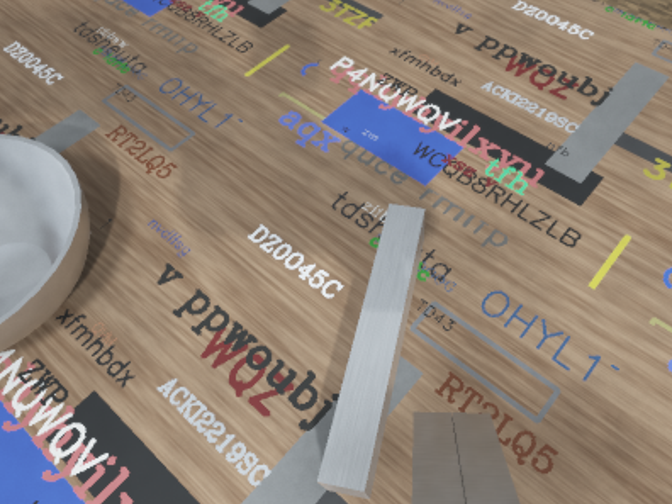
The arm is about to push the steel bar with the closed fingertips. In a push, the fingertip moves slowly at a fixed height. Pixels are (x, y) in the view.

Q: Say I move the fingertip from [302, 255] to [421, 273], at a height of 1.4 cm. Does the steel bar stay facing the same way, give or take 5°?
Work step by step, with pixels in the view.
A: In the view, it goes mostly right.
The center of mass is at [380, 338].
The push's line passes above the center of mass.
Pushing right, above the center of mass, turns it clockwise.
Answer: No.
